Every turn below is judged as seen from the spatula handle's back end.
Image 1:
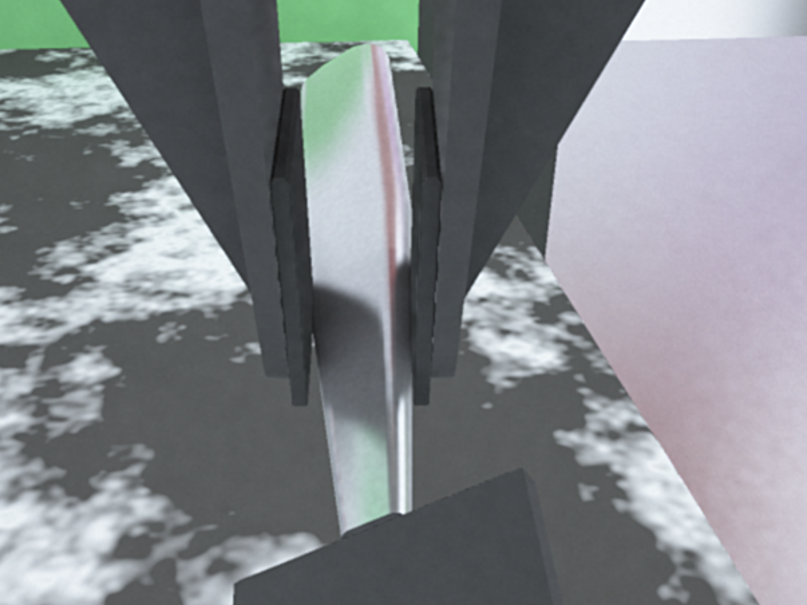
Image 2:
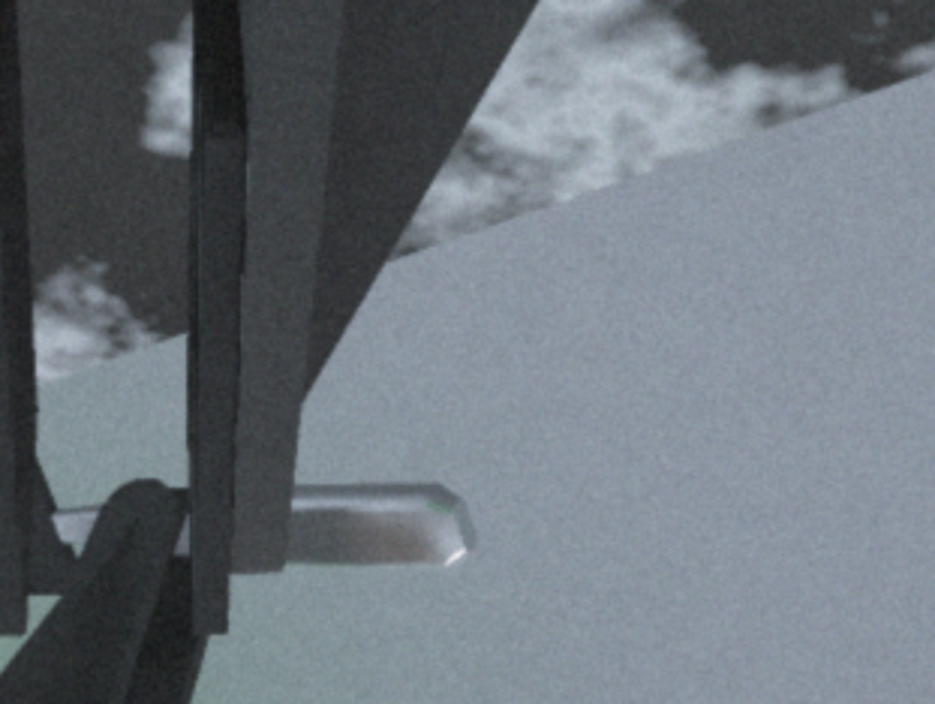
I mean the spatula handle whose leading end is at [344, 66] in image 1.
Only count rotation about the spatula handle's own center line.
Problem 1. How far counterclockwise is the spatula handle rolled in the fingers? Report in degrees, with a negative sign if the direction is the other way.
31

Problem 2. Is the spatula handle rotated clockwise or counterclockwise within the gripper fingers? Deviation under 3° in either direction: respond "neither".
Counterclockwise
